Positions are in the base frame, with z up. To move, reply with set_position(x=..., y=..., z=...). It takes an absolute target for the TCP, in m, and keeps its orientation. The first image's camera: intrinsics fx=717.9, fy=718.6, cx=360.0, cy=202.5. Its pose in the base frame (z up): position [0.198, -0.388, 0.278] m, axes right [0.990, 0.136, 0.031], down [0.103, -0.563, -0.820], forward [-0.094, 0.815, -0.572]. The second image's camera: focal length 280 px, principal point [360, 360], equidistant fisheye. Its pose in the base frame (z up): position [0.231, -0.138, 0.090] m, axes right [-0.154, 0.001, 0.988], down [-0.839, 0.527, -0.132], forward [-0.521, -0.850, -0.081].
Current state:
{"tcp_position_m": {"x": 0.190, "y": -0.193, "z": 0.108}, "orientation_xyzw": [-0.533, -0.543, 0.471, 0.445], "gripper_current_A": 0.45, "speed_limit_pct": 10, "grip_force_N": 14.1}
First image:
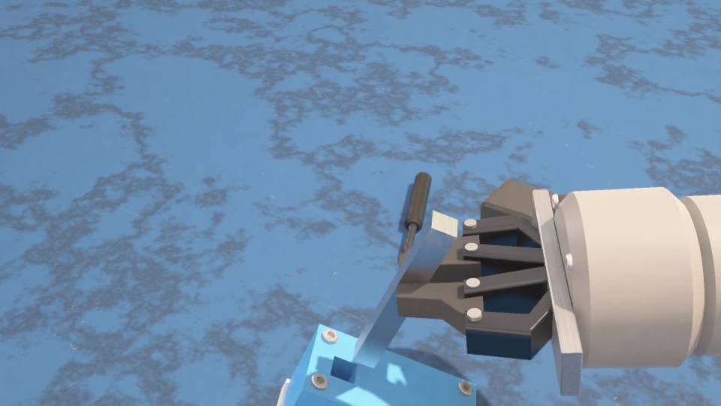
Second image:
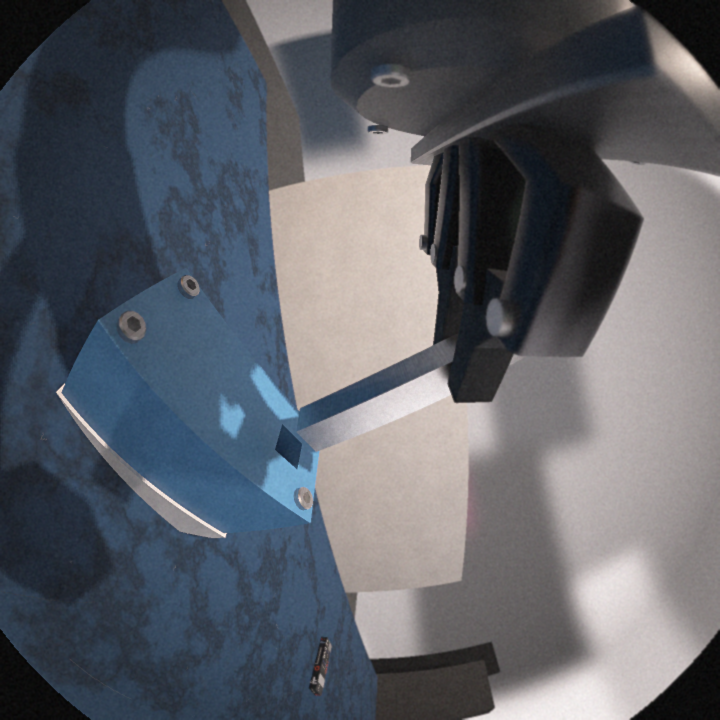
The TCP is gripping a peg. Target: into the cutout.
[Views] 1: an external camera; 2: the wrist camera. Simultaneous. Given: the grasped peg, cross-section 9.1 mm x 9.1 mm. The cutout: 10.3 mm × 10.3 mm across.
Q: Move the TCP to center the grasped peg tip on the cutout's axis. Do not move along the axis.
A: set_position(x=0.186, y=-0.194, z=0.110)
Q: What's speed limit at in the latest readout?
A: 10%
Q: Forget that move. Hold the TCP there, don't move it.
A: set_position(x=0.190, y=-0.193, z=0.108)
